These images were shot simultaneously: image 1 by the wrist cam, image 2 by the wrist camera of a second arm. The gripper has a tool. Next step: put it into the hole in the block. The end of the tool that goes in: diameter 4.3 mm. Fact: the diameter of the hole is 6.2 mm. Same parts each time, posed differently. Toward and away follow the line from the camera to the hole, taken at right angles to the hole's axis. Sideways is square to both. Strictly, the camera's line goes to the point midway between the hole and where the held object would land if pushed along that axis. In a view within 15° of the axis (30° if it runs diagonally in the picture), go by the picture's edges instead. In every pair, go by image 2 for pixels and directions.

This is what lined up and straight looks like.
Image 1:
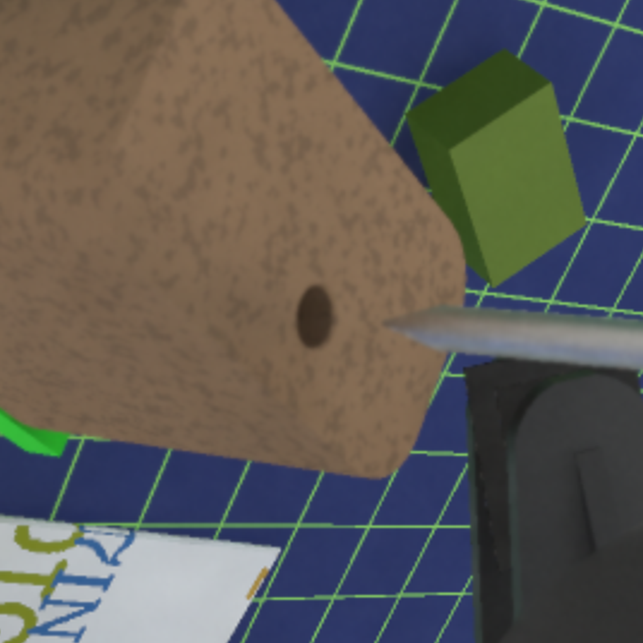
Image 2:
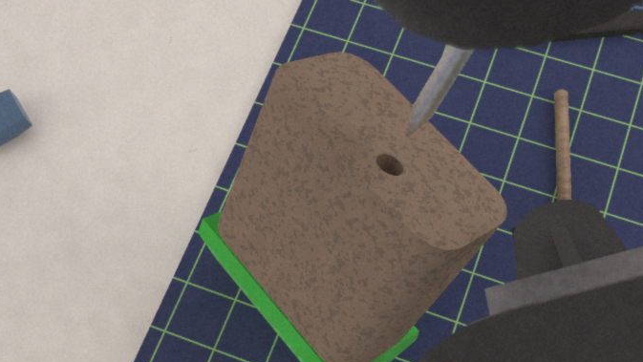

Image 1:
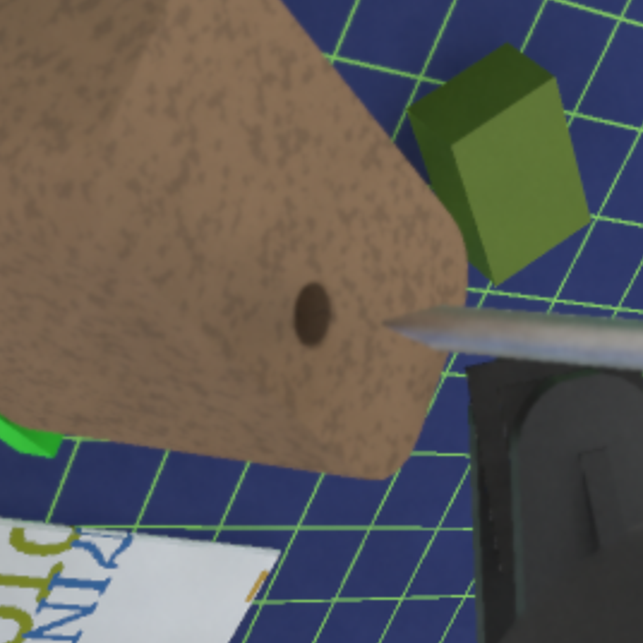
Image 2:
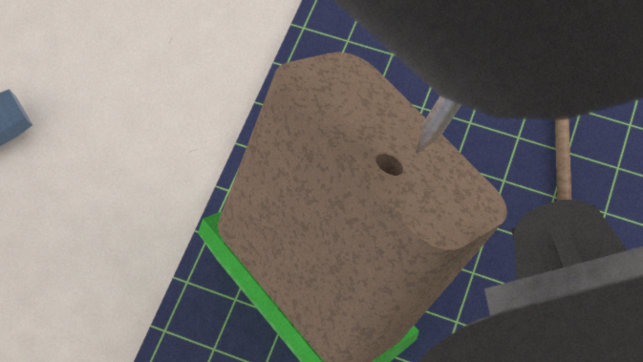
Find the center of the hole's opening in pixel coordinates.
(390, 163)

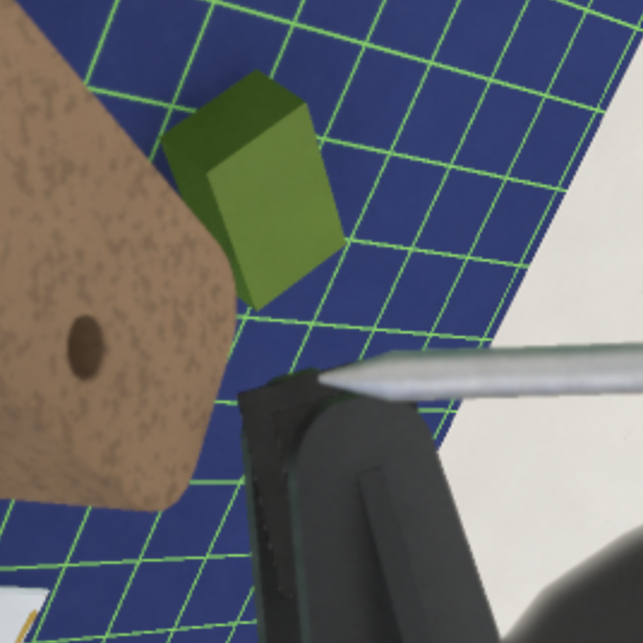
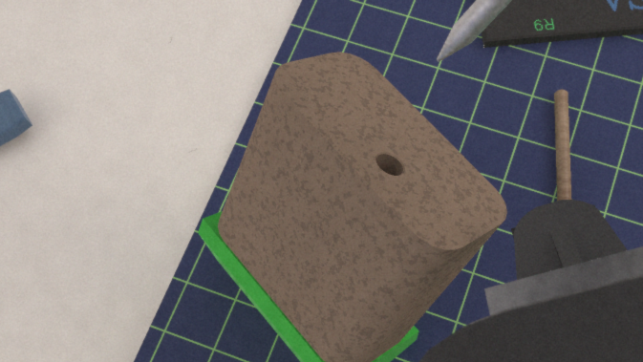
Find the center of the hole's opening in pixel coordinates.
(390, 163)
